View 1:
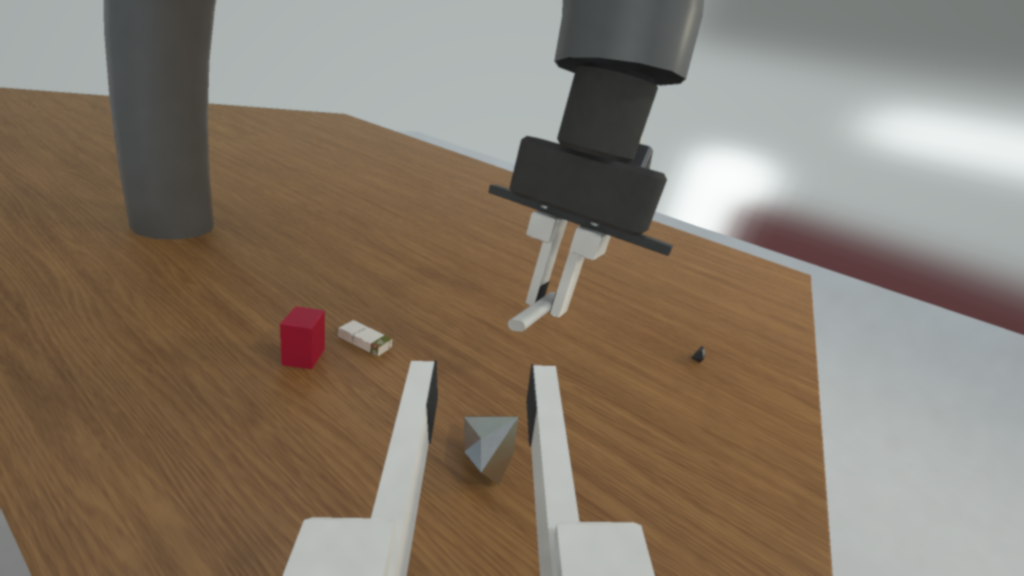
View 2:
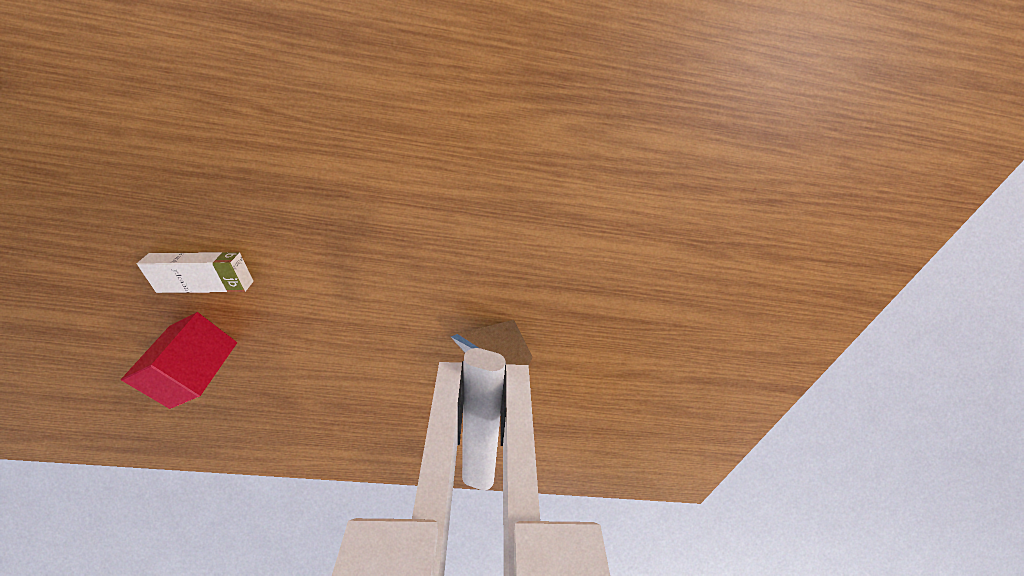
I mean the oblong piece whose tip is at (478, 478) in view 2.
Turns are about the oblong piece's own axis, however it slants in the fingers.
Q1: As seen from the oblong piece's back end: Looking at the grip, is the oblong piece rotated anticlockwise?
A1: No

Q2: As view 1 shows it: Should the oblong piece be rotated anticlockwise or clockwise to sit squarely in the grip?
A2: Clockwise

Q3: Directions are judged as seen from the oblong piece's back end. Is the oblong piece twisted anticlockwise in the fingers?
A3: No
